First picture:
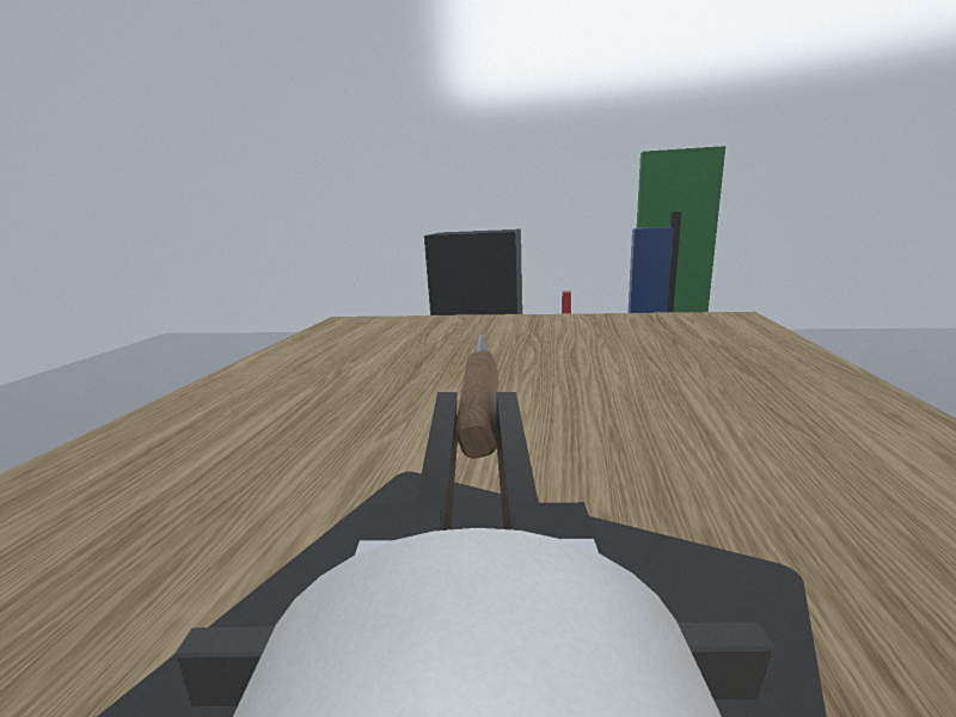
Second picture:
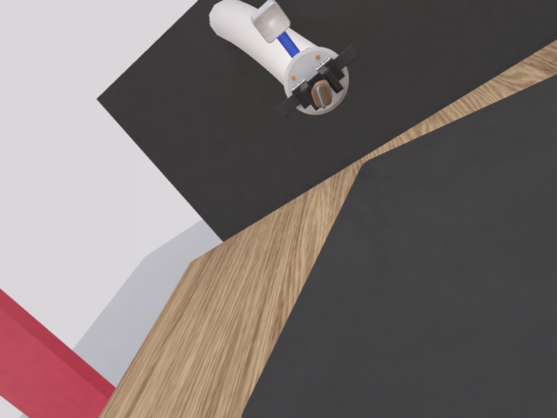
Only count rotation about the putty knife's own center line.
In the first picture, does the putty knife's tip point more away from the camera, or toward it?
Away
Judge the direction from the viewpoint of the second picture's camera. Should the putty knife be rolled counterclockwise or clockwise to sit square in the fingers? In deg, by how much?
Counterclockwise, 18.5 degrees
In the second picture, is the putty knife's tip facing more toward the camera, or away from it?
Toward
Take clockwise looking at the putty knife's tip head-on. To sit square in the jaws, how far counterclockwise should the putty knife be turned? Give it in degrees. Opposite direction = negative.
18.5
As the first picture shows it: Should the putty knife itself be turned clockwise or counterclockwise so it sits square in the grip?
Clockwise
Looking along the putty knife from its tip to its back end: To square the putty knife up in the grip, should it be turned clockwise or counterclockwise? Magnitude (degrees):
Counterclockwise, 18.5 degrees
